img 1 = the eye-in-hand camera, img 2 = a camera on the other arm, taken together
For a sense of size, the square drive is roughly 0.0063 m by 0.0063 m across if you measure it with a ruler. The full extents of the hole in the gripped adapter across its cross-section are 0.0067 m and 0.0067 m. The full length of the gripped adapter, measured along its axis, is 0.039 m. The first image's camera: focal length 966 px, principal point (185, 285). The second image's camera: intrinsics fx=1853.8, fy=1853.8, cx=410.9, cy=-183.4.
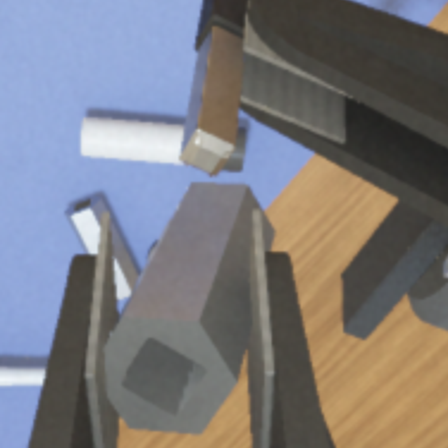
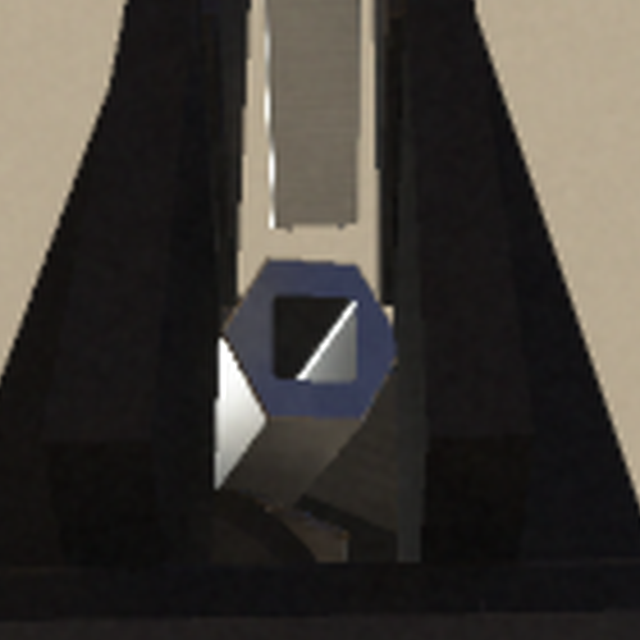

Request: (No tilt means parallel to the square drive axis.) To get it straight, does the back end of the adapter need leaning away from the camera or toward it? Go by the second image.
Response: Toward the camera
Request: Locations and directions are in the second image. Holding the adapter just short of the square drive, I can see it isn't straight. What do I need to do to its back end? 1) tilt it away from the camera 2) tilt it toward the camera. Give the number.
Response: 2
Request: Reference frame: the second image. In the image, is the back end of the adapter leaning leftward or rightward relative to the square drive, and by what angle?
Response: Leftward, 14°
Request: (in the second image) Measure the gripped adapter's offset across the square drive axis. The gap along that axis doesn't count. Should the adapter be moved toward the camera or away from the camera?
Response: away from the camera
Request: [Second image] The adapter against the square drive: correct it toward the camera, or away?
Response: away
